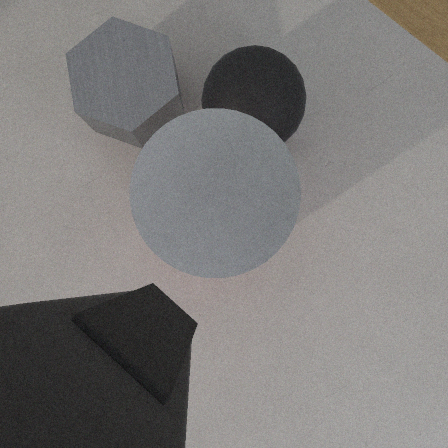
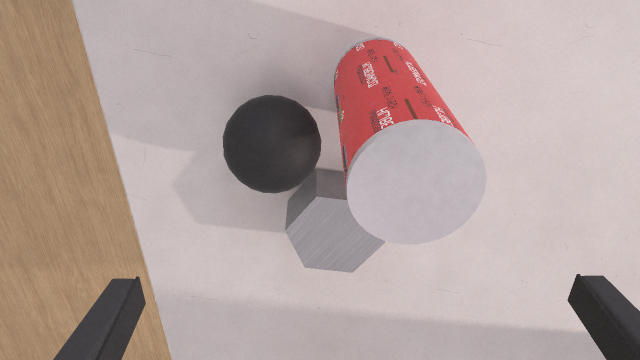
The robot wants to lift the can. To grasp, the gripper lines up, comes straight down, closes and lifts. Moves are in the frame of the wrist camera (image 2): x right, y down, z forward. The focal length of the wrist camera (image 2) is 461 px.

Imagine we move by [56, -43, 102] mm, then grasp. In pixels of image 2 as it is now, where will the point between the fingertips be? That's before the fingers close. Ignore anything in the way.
[462, 140]

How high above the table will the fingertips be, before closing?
94 mm

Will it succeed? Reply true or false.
false

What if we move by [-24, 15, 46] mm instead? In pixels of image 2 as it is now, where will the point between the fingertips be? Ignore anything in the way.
[274, 300]

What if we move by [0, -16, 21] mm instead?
[352, 213]

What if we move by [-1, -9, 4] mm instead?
[350, 247]

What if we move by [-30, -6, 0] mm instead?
[230, 262]

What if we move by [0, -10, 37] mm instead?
[348, 230]

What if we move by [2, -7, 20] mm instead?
[360, 245]

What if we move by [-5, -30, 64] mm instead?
[329, 168]

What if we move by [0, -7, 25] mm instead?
[350, 242]
